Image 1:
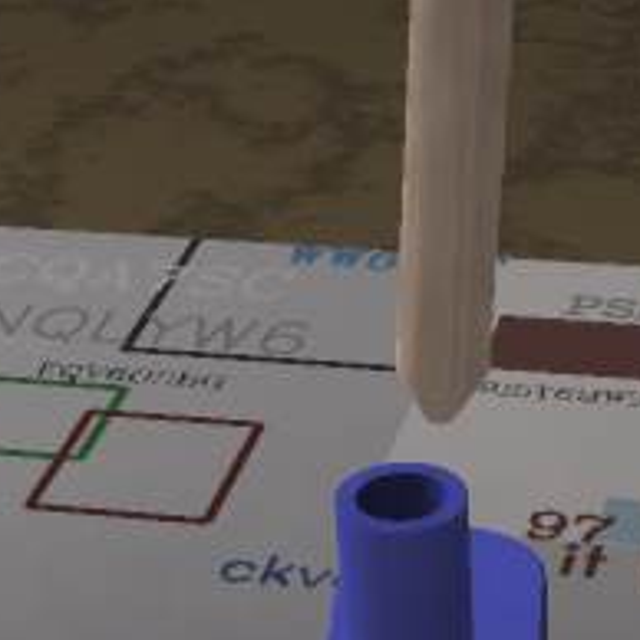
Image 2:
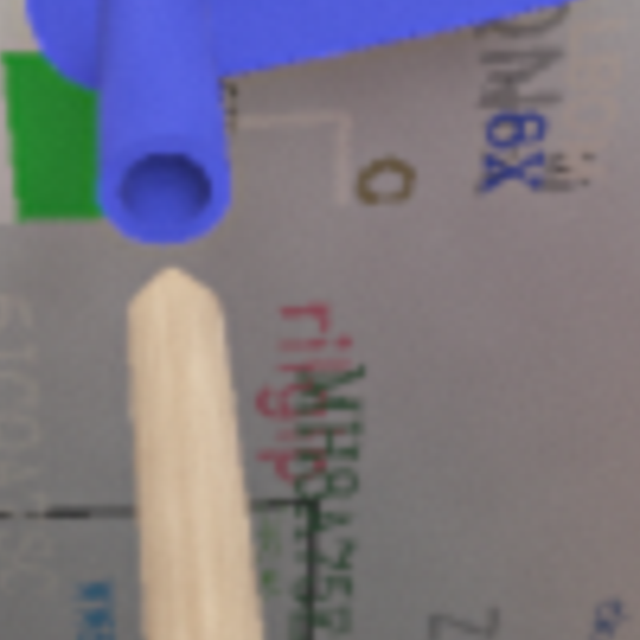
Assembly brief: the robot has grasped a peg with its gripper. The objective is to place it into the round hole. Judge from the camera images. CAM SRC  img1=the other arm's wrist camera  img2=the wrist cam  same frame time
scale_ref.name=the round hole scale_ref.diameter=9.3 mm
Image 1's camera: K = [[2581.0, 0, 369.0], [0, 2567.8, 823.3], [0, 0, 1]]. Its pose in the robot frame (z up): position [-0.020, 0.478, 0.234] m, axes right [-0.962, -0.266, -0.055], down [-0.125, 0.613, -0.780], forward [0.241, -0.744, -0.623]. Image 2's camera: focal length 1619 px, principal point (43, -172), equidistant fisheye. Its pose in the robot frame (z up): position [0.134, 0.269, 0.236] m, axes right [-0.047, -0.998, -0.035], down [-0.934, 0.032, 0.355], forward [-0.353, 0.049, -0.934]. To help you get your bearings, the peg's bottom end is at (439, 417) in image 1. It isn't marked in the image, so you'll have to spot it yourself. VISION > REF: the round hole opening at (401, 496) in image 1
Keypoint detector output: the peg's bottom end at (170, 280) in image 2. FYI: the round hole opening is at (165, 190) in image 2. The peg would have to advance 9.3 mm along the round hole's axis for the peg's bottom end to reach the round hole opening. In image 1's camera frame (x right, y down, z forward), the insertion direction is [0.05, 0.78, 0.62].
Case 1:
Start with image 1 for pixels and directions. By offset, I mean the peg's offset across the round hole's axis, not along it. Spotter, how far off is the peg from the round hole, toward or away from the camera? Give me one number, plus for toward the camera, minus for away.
+1.0 mm
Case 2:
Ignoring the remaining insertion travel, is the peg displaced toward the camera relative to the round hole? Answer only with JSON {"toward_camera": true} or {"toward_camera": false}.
{"toward_camera": true}
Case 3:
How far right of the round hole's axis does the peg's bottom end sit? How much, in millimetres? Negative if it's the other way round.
4.2
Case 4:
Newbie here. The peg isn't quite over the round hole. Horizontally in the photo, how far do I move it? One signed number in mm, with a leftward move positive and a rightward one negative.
+4.2 mm
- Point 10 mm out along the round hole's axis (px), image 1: (396, 408)
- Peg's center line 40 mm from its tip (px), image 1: (461, 14)
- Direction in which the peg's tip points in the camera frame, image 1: [-0.03, 0.79, 0.62]
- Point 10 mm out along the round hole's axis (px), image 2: (168, 248)
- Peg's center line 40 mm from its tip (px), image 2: (201, 608)
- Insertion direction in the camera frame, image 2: [0.03, -0.35, 0.93]
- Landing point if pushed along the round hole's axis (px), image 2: (167, 225)
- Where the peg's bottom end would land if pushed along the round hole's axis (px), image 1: (443, 499)
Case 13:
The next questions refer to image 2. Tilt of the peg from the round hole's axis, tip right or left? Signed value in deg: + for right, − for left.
-2
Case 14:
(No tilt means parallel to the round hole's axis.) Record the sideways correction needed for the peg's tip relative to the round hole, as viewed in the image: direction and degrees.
Right, 2°
